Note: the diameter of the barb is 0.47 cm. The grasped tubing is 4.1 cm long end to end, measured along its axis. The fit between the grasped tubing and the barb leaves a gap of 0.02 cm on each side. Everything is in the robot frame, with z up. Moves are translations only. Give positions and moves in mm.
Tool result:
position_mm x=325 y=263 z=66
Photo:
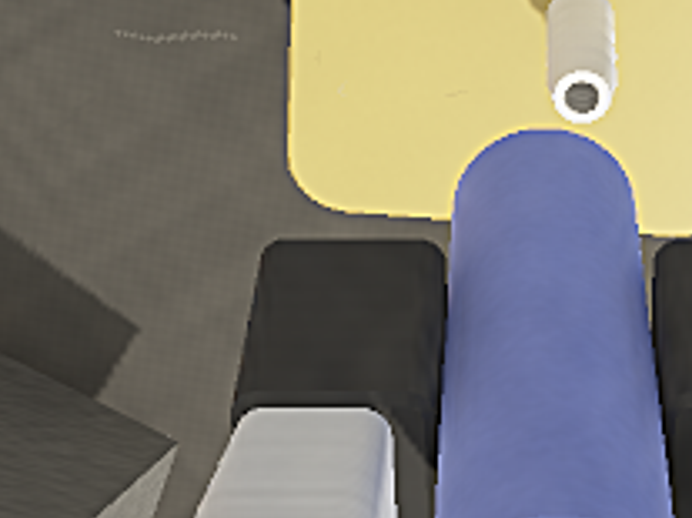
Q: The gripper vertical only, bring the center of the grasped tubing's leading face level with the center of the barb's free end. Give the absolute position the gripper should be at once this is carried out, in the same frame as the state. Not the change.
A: x=325 y=263 z=49
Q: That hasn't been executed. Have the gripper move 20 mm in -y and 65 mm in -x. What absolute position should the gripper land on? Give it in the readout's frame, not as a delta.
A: x=260 y=243 z=66
